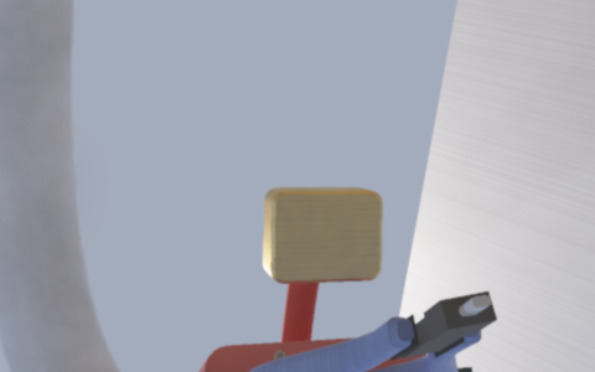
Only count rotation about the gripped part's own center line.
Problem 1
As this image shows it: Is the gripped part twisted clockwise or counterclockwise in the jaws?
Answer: counterclockwise

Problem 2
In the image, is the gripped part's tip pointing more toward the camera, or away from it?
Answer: toward

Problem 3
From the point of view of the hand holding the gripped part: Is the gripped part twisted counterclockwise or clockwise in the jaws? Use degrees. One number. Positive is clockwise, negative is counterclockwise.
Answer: +7

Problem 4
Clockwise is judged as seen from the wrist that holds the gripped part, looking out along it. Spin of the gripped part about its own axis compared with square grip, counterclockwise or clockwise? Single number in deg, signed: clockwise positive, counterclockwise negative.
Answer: +7

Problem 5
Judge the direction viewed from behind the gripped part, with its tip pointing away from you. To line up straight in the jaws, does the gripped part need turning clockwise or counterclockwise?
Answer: counterclockwise
